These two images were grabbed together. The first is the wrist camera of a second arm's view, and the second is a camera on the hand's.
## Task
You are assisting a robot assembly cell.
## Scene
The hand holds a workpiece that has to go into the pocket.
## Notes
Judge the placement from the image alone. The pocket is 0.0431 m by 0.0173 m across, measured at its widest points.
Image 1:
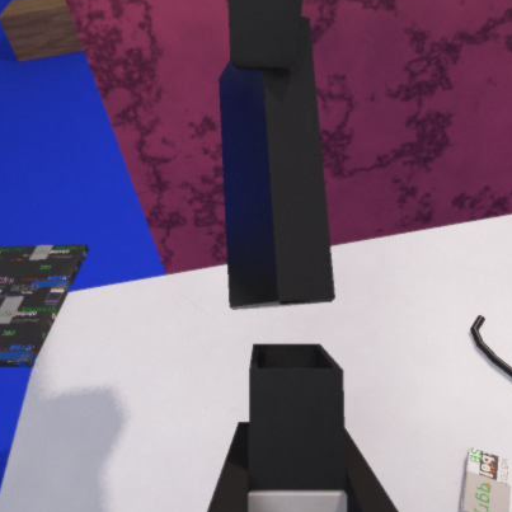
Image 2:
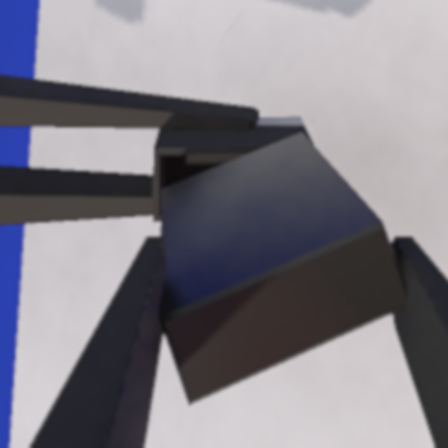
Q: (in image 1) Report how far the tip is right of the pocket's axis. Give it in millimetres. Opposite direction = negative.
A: -3.7
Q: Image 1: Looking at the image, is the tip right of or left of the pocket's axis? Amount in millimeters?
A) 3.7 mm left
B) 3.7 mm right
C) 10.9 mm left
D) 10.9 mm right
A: A
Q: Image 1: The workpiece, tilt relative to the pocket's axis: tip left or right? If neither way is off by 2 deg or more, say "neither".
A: right
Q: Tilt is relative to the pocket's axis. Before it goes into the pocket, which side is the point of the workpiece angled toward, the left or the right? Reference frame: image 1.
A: It's angled toward the right.
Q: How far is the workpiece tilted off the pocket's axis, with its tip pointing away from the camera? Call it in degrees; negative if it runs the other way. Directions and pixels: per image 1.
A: -4
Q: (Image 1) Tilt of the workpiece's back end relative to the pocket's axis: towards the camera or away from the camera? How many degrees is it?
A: away, 4 deg
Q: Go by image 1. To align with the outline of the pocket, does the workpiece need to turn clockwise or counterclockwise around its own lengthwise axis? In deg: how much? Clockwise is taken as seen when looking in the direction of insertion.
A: clockwise, 20 deg
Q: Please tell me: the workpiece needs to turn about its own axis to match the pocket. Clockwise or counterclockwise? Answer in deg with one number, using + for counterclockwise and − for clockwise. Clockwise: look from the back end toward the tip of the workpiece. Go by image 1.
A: -20
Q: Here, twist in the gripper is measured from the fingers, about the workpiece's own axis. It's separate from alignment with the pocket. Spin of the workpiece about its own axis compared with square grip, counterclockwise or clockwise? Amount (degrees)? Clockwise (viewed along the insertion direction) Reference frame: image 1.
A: counterclockwise, 20 deg
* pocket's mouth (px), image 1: (290, 354)
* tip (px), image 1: (276, 306)
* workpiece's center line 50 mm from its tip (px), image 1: (264, 132)
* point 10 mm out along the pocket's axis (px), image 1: (290, 315)
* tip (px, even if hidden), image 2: (241, 185)
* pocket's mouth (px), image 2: (234, 184)
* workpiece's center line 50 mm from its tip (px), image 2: (267, 254)
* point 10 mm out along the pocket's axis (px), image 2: (235, 196)
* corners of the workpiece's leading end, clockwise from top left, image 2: (165, 190), (299, 135), (316, 181), (181, 238)
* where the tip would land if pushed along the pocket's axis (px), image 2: (240, 171)
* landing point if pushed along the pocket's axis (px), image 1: (276, 353)
